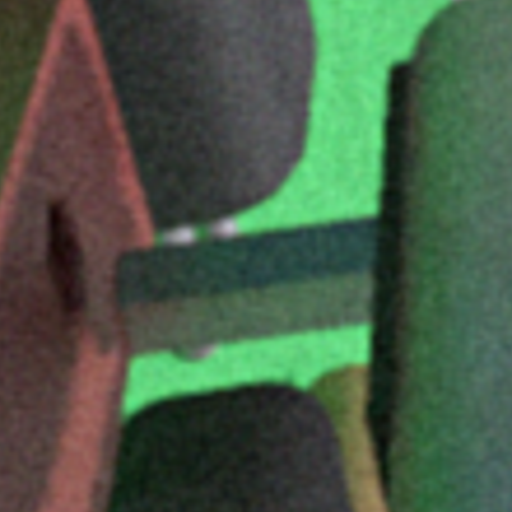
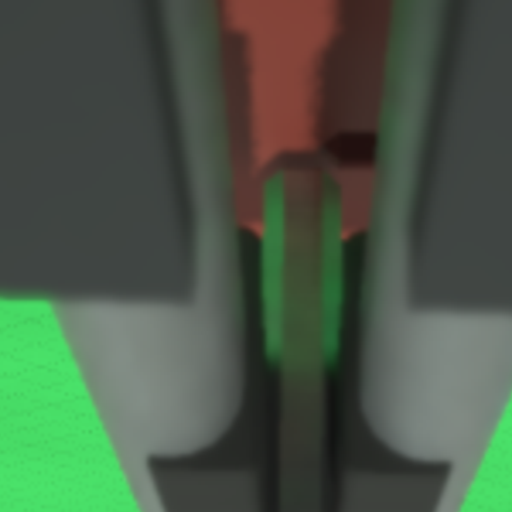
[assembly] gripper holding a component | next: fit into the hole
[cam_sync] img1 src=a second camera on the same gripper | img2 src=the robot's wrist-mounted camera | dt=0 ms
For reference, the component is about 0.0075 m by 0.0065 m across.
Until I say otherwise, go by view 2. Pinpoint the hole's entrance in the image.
(362, 150)
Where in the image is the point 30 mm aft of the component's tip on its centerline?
(300, 481)
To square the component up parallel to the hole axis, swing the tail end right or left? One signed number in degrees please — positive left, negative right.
-1
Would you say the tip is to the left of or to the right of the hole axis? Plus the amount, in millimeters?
Left, 6 mm
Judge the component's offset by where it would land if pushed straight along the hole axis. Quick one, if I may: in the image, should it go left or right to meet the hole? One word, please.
right
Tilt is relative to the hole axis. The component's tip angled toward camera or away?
away
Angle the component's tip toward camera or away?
toward
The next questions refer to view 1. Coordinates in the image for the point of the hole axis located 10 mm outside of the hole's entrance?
(232, 230)
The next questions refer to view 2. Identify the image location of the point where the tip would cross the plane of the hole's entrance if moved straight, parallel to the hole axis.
(303, 162)
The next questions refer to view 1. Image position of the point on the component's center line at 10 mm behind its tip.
(286, 280)
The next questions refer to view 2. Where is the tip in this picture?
(303, 180)
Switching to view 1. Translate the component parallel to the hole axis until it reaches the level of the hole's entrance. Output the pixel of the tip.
(96, 308)
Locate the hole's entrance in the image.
(66, 258)
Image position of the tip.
(126, 303)
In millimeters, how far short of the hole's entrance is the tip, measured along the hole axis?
2 mm
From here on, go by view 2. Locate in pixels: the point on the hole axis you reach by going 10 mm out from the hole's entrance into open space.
(363, 250)
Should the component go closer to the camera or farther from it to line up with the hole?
Closer
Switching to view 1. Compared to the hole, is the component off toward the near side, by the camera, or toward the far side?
Toward the far side, 5 mm.
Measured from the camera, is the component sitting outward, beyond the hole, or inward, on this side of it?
Outward
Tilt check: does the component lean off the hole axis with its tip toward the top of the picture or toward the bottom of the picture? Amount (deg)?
Up, 2°
